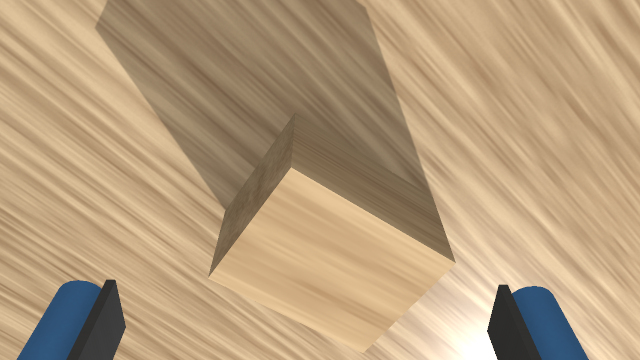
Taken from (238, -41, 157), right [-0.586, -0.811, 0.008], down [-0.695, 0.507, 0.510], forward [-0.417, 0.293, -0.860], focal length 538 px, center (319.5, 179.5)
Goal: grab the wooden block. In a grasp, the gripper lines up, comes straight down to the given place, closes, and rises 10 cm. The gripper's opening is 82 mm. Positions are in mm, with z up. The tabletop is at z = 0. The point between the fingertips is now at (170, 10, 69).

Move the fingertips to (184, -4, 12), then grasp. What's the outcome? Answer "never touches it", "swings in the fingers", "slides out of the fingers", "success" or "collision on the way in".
slides out of the fingers
